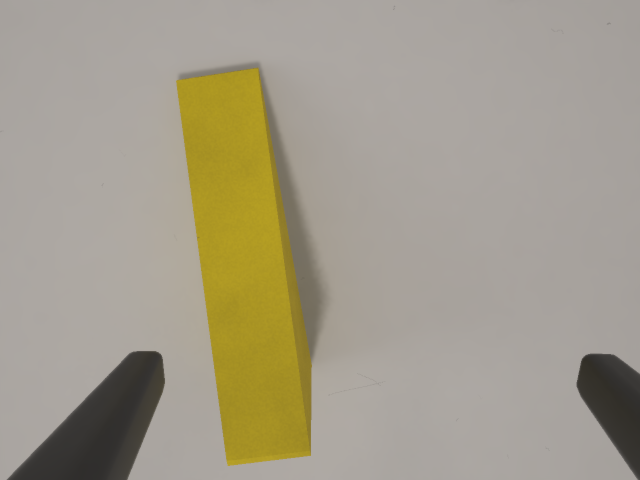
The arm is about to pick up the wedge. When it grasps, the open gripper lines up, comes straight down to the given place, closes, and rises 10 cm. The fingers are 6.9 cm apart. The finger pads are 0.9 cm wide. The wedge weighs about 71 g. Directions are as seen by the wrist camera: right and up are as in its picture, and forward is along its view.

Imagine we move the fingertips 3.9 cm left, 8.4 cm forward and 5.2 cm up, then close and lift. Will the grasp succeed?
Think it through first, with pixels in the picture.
Open fingertips: (112, 141) and (332, 143)
Their height above the table: 1.2 cm
Way in: clear.
The fingers overlap it by 0.2 cm from their tips.
They meet a corner or a slope.
That's too steep for friction to hold.
Answer: No.

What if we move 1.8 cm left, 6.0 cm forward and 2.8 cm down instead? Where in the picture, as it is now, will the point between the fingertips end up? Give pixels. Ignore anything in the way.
(286, 424)

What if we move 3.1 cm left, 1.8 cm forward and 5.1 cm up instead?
(209, 94)
